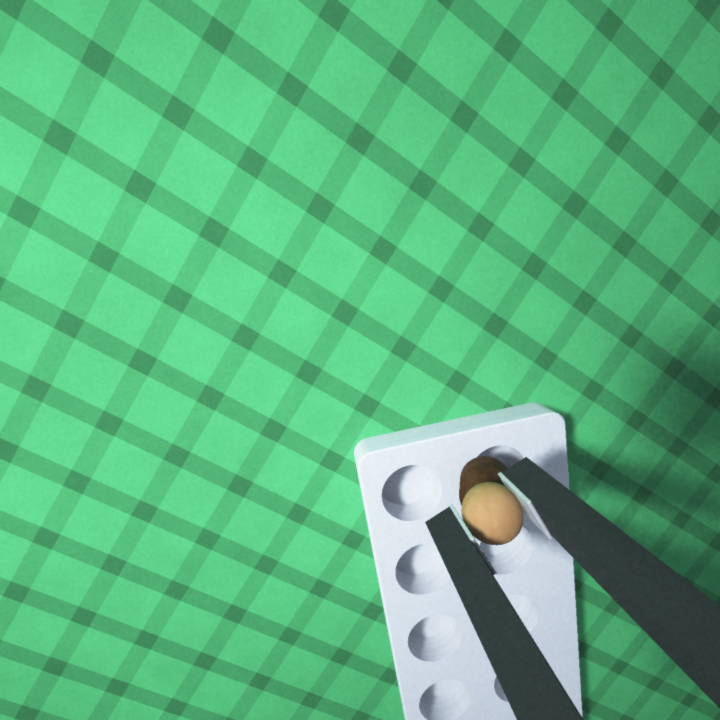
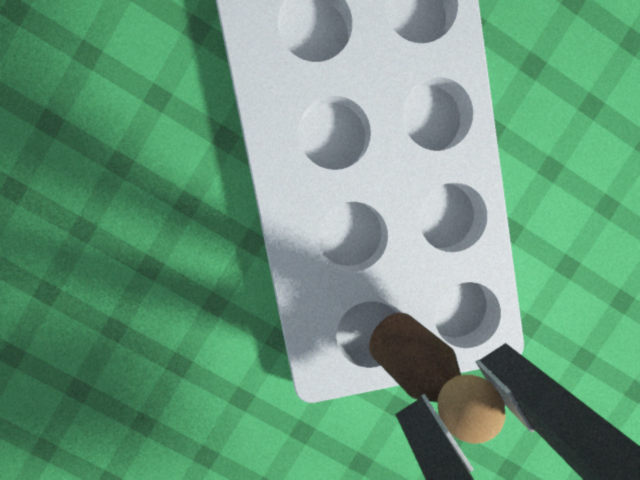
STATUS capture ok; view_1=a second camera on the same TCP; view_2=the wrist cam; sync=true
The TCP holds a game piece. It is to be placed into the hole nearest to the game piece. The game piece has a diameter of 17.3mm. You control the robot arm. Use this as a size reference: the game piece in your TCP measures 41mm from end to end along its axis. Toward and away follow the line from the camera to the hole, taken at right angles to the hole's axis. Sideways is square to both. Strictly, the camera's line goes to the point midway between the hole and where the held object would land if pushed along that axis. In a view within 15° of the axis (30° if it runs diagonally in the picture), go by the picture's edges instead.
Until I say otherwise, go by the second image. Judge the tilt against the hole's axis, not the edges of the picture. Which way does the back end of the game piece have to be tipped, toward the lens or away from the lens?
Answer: Toward the lens

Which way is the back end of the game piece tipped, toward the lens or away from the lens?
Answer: Away from the lens

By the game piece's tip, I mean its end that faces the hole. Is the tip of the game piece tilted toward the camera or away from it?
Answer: toward

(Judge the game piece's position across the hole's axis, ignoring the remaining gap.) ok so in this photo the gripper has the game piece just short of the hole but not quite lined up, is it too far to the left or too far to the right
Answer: too far to the right

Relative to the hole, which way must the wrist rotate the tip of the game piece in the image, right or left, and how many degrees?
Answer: Right, 12 degrees

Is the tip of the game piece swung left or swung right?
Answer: It's swung left.

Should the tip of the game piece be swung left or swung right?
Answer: It should be swung right.
